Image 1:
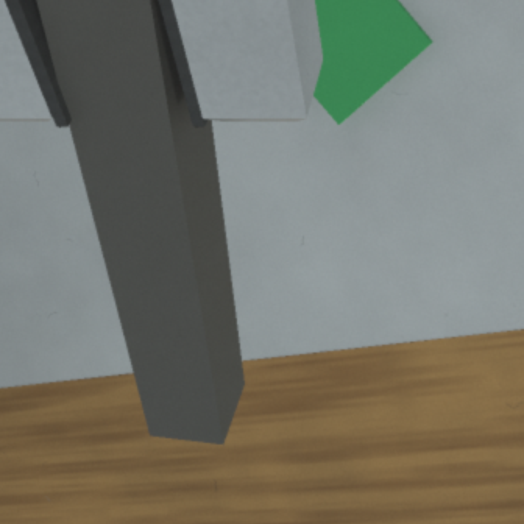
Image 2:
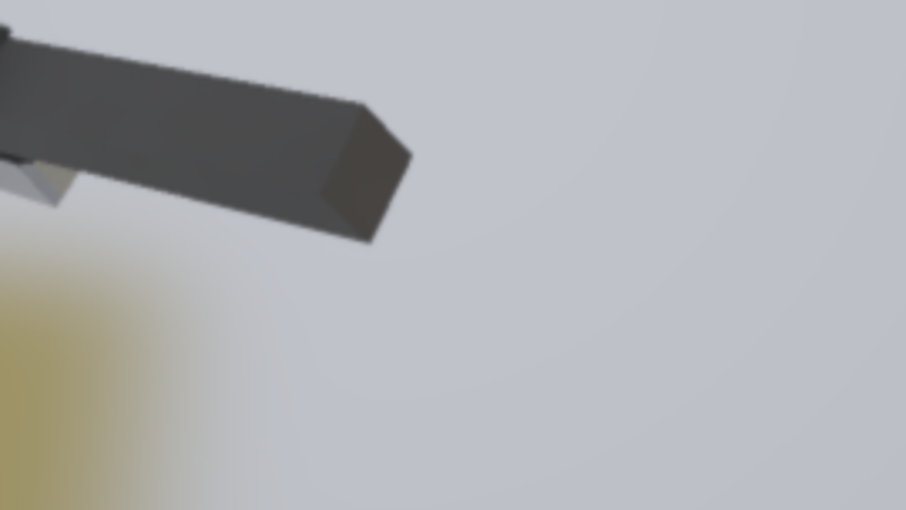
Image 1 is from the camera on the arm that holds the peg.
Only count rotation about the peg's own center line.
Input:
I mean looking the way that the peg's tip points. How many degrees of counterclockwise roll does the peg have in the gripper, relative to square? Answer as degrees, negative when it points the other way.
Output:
-4.1
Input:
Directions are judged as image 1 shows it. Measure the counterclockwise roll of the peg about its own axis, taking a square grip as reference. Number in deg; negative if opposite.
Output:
-4.1
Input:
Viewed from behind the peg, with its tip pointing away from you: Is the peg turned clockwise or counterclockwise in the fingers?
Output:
Clockwise
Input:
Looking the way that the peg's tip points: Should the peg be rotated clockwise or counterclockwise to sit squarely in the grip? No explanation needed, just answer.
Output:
Counterclockwise
